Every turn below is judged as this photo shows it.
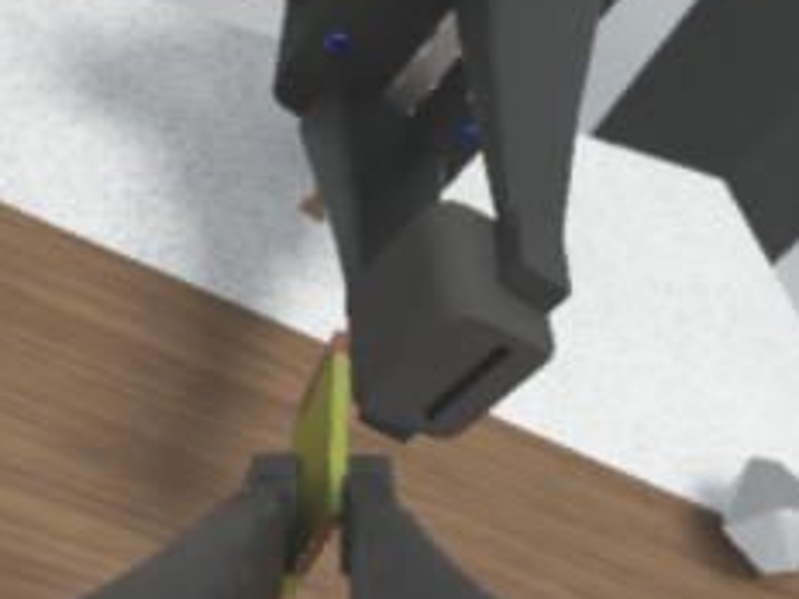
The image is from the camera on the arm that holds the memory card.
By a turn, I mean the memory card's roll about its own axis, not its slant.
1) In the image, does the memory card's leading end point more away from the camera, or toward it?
Away
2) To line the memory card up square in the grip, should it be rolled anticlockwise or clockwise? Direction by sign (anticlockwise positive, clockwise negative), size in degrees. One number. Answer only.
+18
